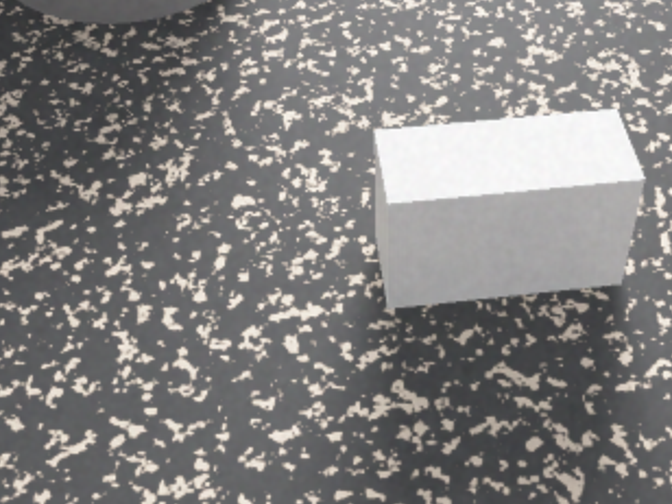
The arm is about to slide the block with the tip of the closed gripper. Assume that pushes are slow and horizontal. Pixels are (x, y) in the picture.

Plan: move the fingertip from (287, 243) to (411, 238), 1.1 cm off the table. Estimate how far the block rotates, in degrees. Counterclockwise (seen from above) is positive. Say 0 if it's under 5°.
0
